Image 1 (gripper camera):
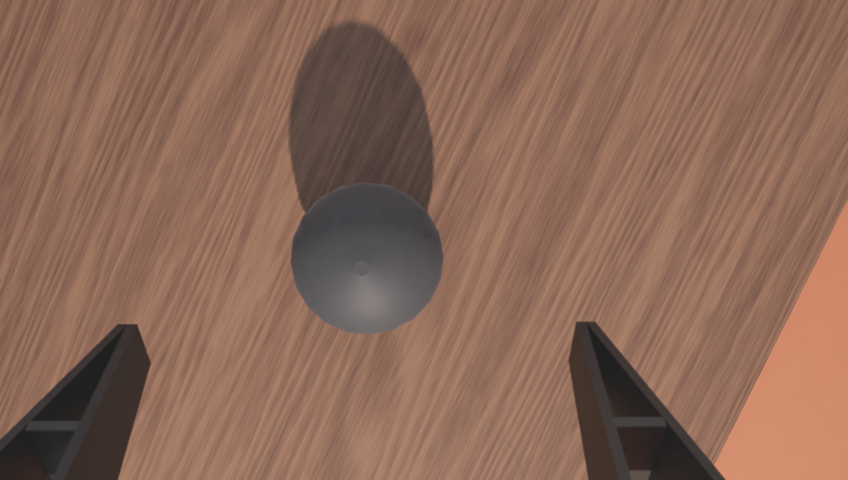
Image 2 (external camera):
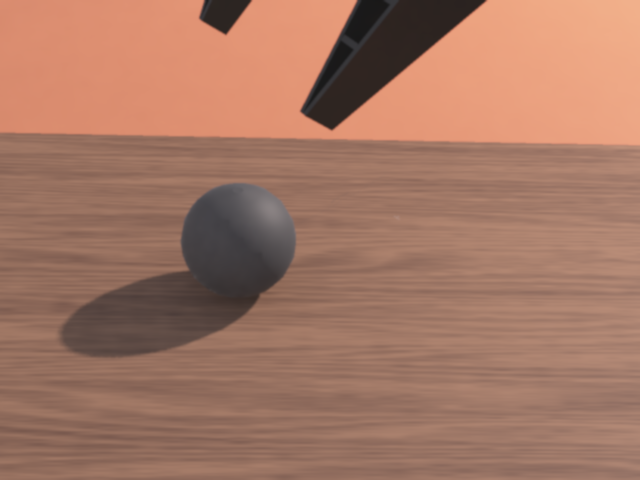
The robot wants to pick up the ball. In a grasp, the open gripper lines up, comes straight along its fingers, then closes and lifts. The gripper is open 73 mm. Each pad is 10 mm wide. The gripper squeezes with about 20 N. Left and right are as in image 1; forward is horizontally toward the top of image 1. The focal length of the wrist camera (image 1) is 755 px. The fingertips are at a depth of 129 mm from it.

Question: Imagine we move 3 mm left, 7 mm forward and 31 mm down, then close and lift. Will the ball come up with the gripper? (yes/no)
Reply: no

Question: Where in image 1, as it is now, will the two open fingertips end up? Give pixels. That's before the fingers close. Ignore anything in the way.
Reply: [181, 275] and [528, 273]

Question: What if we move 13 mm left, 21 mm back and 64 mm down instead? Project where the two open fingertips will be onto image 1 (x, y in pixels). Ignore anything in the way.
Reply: [184, 367] and [468, 366]

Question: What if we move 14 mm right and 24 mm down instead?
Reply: [258, 316] and [618, 314]

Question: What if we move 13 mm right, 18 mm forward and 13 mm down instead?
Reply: [238, 230] and [631, 228]

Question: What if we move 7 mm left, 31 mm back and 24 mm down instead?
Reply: [156, 466] and [510, 464]

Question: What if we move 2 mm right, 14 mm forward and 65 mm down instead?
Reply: [243, 230] and [529, 229]

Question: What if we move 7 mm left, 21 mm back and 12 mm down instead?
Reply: [135, 438] and [521, 435]

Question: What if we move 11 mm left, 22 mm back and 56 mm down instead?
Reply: [185, 378] and [480, 377]
